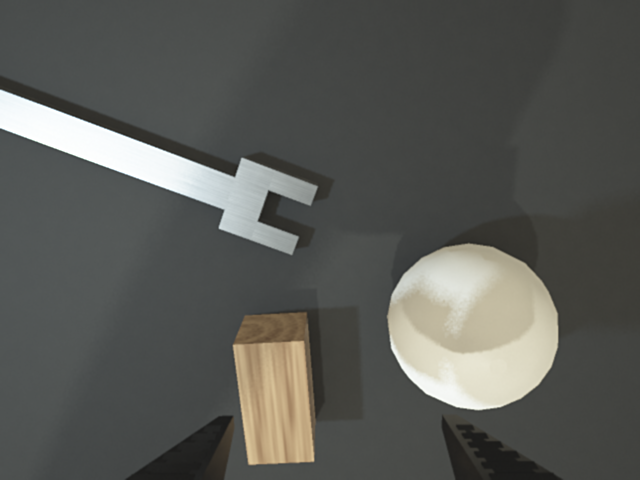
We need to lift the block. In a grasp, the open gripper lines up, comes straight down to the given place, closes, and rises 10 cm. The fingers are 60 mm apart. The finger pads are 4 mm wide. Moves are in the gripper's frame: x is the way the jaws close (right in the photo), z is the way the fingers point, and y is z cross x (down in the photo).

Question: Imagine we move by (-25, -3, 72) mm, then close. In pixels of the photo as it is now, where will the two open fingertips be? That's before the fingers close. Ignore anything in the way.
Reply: (210, 309) and (345, 308)

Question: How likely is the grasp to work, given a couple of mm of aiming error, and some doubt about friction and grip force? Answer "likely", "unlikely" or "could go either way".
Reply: could go either way
